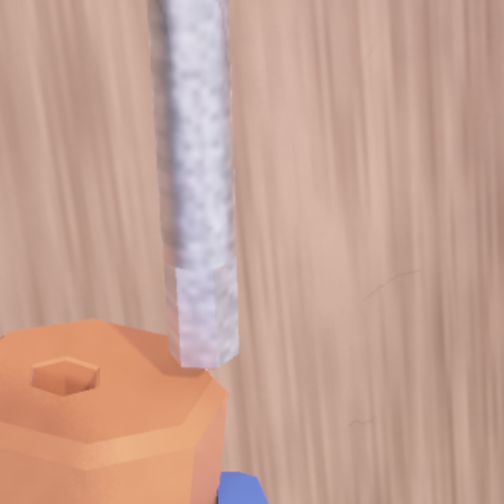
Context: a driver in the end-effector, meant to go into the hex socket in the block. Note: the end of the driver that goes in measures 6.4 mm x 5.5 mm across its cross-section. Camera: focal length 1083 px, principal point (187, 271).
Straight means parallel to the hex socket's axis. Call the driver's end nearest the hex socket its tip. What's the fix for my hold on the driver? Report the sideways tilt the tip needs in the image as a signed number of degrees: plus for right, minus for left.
-7°

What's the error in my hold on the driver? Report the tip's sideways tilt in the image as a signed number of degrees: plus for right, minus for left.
7°

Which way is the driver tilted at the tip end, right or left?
Right

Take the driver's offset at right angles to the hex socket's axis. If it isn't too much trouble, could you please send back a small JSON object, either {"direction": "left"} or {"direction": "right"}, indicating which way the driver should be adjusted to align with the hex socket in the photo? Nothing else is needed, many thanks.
{"direction": "left"}

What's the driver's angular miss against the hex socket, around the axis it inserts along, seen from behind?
17 degrees counterclockwise

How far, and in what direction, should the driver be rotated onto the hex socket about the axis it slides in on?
17 degrees clockwise
